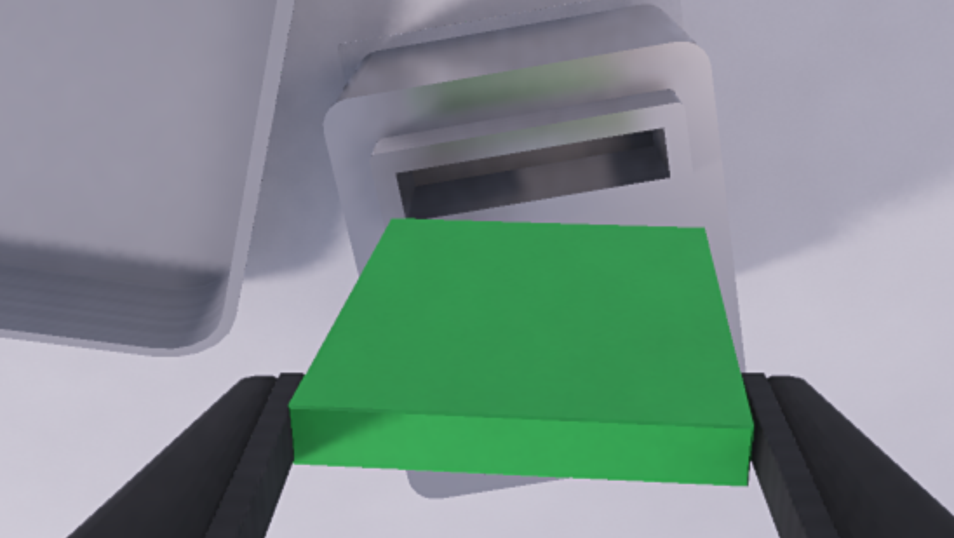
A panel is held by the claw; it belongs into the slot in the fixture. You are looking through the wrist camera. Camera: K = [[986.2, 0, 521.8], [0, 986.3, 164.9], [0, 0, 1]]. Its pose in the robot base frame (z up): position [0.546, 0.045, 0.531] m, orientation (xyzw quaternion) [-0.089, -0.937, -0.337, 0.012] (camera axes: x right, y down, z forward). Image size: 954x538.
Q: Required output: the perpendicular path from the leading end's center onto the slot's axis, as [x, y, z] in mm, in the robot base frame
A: [0.6, -0.1, 0.0]
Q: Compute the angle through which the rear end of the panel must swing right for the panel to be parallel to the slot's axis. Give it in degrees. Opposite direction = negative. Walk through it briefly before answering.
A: Leading end at [546, 244]
30 mm back along its center line: [526, 383]
If it were straight, that would be at [561, 377]
The difference has a component of 36.2 px left
At about 11.7 px/mm, that's 36.2 / 11.7 = 3.1 mm
Its rear end leans asin(3.1 / 30) = 6° that way, so its leading end points right
Answer: 6
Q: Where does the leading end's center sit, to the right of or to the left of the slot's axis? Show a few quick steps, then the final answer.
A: Leading end at [546, 244], slot at [533, 175]
Gap along the axis ≈ 25.1 mm
Pushed straight in, it lands at [538, 175]
Its miss has a component of 4.7 px right
Scale that way ≈ 7.22 px/mm
Offset = 4.7 / 7.22 = 0.7 mm
Answer: right
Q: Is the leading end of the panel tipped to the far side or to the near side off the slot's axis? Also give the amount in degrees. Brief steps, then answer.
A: Leading end at [546, 244]
30 mm back along its center line: [526, 383]
If it were straight, that would be at [561, 377]
The difference has a component of 2.7 px to the far side
At about 10.37 px/mm, that's 2.7 / 10.37 = 0.3 mm
Its rear end leans asin(0.3 / 30) = 1° that way, so its leading end points to the near side
Answer: near side, 1°
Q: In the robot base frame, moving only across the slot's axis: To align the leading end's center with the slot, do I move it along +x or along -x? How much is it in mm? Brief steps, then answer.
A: Move right ≈ -0.6 mm, along [-1.00, 0.07, 0.02]
Move to the far side ≈ 0.0 mm, along [0.07, 0.93, 0.37]
x: -0.6 × -1.0 + 0.0 × 0.07 = 0.6 mm
Answer: +x, 0.6 mm
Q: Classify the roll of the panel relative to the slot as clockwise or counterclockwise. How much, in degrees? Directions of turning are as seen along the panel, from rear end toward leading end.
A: clockwise, 10°
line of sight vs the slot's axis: 18°
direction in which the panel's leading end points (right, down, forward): [0.08, -0.32, 0.94]
